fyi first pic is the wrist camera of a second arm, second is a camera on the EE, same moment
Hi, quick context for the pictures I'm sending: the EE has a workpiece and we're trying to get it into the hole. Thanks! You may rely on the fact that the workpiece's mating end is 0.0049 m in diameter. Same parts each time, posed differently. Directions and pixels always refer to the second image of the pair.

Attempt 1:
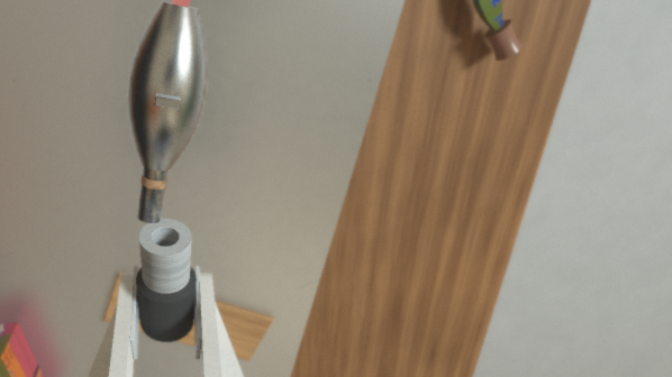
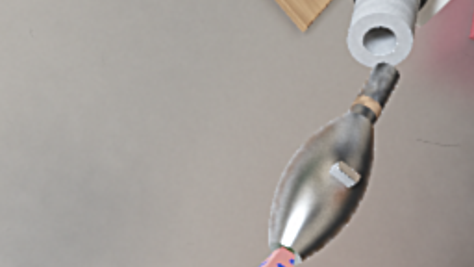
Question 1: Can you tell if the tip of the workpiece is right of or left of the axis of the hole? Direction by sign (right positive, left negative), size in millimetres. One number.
+2

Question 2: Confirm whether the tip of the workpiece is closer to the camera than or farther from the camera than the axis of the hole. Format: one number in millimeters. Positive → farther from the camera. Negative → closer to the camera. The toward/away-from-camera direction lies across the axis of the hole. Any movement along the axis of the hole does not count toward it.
+3

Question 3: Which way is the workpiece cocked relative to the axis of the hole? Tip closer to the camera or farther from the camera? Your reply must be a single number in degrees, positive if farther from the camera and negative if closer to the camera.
-11

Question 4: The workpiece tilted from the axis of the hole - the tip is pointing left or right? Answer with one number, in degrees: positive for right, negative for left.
+16

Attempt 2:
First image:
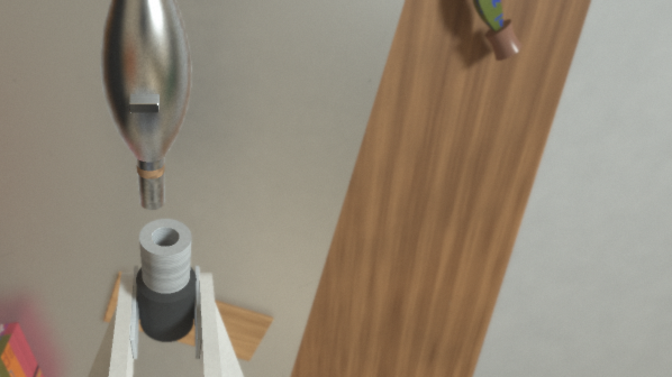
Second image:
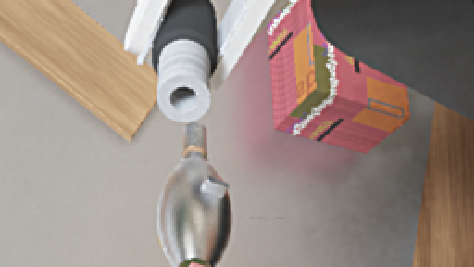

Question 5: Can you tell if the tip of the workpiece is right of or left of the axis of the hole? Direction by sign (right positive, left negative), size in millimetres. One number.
+2

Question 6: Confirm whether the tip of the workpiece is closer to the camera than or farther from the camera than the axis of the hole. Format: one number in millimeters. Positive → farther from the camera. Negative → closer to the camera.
+1

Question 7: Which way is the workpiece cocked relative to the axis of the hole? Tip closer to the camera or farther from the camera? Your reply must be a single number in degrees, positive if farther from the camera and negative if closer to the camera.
0

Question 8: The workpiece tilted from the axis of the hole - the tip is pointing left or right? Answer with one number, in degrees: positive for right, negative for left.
0

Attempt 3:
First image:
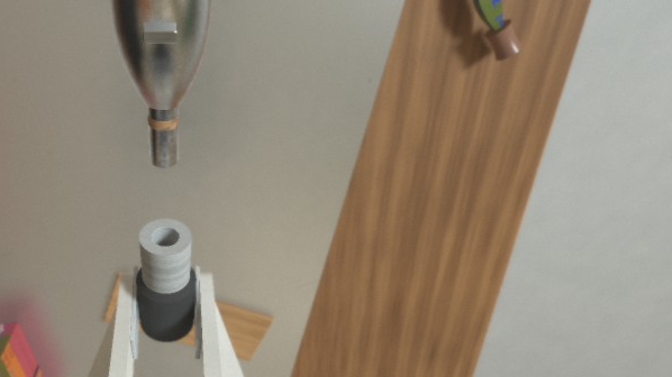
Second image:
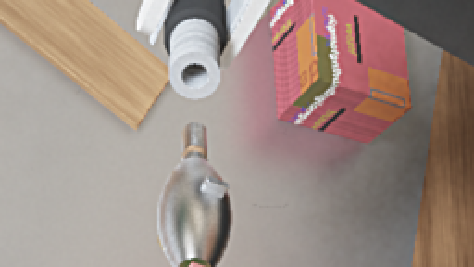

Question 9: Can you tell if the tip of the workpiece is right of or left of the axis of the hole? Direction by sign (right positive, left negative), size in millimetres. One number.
0

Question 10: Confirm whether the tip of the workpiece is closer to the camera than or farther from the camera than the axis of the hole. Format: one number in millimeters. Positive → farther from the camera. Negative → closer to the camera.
0

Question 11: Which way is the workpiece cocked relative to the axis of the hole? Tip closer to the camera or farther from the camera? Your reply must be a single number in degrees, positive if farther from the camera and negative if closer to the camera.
0

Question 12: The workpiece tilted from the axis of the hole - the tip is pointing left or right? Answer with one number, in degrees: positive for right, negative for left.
0

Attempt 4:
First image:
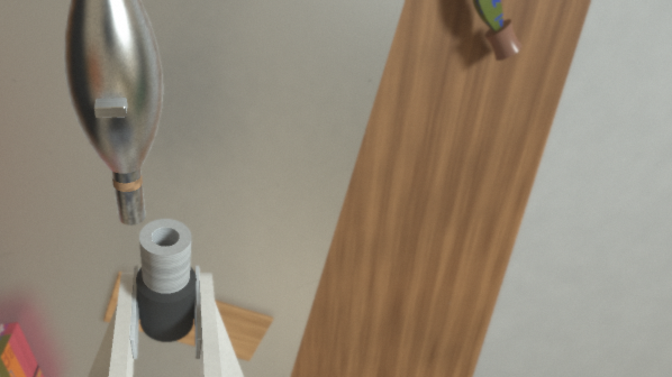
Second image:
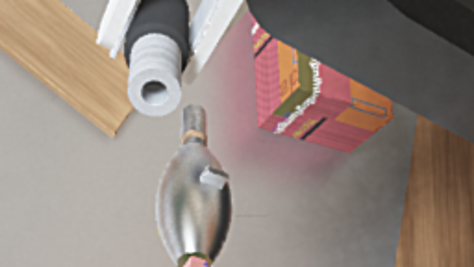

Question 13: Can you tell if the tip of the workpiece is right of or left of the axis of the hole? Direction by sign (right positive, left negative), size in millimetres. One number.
+8

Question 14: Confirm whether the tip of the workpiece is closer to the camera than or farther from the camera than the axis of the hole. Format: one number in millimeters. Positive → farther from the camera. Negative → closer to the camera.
-3

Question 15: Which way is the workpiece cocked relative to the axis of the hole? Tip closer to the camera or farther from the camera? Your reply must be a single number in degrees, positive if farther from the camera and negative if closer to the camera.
-4

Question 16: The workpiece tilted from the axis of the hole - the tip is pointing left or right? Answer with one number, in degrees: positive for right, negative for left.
0

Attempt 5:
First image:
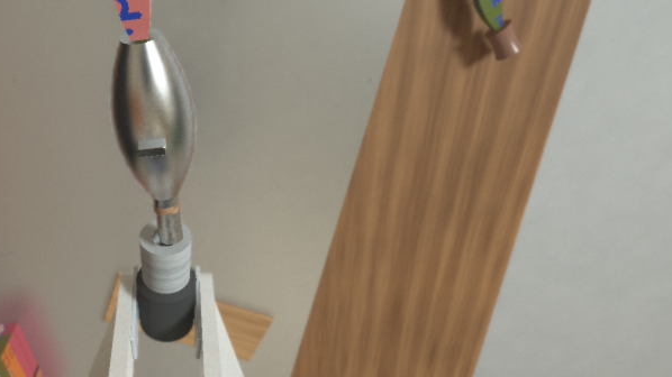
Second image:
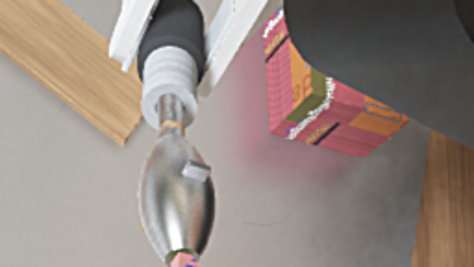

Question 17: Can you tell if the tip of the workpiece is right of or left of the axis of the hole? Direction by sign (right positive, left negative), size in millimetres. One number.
0

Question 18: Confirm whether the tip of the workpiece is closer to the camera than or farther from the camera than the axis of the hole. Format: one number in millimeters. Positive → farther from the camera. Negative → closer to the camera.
-3

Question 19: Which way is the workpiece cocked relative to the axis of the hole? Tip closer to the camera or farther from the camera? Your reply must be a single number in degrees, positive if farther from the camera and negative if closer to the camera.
-6

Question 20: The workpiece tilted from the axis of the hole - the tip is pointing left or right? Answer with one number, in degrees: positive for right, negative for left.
-5
